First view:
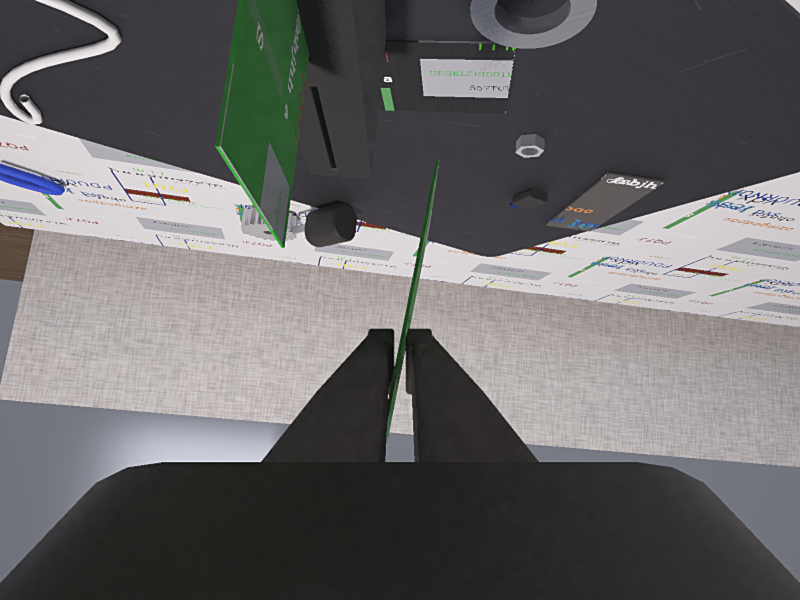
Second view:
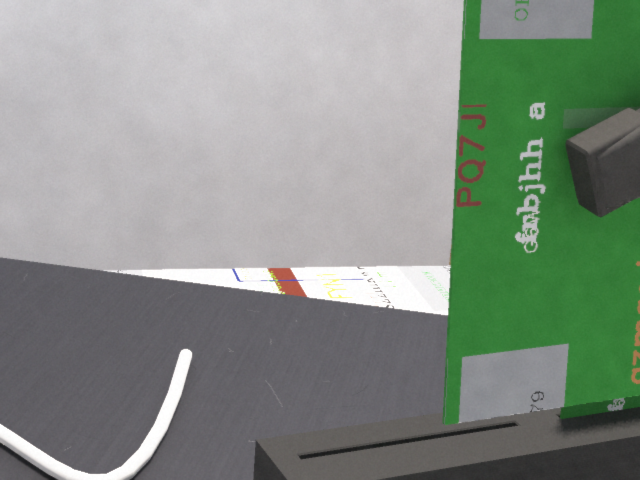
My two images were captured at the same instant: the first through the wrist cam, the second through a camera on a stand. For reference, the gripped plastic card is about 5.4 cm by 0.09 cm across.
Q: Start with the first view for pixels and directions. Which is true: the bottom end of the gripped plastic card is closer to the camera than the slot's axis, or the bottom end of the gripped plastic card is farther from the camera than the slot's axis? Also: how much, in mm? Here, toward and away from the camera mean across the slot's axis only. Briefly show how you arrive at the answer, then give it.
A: The first view: tip at x=432, y=198, slot at x=325, y=133
The second view: tip at x=563, y=406, slot at x=412, y=439
Let g be the gap along the axis, d the offset away from the first view's camera, and s the offset to the right in the first view
s ≈ 35.3 mm
In the first view it looks 13.7 mm out along the axis: 0.89 g + 0.45 d - 0.04 s = 13.7
In the second view it looks 28.5 mm across the axis (right is positive): -0.89 d + 0.45 s = 28.5
Solving: g = 24.1 mm, d = -14.2 mm
So: closer, 14.2 mm
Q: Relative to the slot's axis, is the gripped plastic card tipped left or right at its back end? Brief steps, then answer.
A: Tip at x=432, y=198
50 mm back along its center line: x=399, y=362
If it were straight, that would be at x=419, y=364
The difference has a component of 19.7 px left
At about 3.53 px/mm, that's 19.7 / 3.53 = 5.6 mm
Its back end leans asin(5.6 / 50) = 6° that way, so its tip points right
So: left
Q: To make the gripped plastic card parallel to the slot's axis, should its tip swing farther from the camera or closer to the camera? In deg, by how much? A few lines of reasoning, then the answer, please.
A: If it were straight, the gripped plastic card would be seen about 68° from end-on
It's seen about 68° from end-on
Its back end leans 68 - 68 = 0°
So: 0°
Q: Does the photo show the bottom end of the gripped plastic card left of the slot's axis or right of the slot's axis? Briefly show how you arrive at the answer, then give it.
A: Tip at x=432, y=198, slot at x=325, y=133
Gap along the axis ≈ 24.2 mm
Pushed straight in, it lands at x=437, y=125
Its miss has a component of 111.1 px right
Scale that way ≈ 3.15 px/mm
Offset = 111.1 / 3.15 = 35.3 mm
So: right
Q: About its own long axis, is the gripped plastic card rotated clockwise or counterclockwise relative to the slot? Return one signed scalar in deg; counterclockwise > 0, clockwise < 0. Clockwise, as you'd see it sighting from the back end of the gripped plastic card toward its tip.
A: 0
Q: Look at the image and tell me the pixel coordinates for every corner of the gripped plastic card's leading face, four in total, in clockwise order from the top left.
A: x=435, y=161, x=439, y=161, x=429, y=226, x=427, y=226
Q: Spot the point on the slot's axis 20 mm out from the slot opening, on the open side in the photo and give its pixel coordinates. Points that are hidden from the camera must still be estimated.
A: x=318, y=190
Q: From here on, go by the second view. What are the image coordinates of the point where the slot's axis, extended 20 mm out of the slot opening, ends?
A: x=421, y=357
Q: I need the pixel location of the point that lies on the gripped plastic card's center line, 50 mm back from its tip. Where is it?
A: x=582, y=153
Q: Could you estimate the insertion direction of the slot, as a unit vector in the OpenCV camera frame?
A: [-0.07, 0.94, 0.32]
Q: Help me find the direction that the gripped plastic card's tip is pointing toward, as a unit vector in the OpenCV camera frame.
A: [-0.03, 0.97, 0.22]
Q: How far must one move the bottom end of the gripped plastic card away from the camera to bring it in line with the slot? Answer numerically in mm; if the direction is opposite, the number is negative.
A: 23.4
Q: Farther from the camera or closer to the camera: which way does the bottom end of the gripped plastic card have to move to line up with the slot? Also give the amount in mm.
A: farther, 23.4 mm
